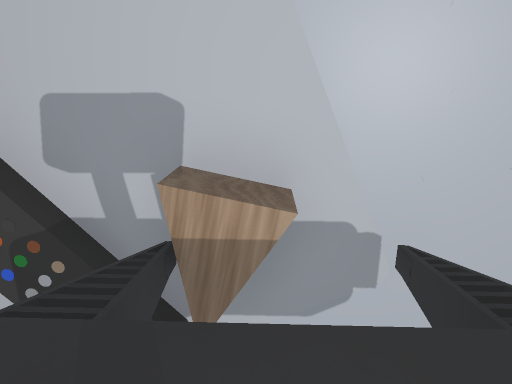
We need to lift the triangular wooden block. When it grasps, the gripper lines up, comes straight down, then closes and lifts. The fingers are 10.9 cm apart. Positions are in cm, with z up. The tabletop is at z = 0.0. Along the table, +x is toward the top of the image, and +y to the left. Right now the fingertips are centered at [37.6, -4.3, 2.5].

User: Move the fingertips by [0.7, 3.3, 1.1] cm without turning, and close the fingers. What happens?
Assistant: It's held firmly, and lifts cleanly.

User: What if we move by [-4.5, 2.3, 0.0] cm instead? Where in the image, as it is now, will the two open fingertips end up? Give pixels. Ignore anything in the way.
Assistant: [138, 328] and [341, 333]
